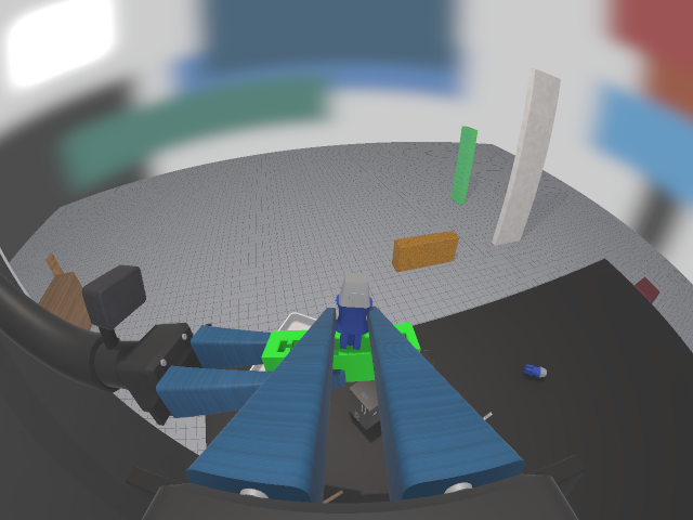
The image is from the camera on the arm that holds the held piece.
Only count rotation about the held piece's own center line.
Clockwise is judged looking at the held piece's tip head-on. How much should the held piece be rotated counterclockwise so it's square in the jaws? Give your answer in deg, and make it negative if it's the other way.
0
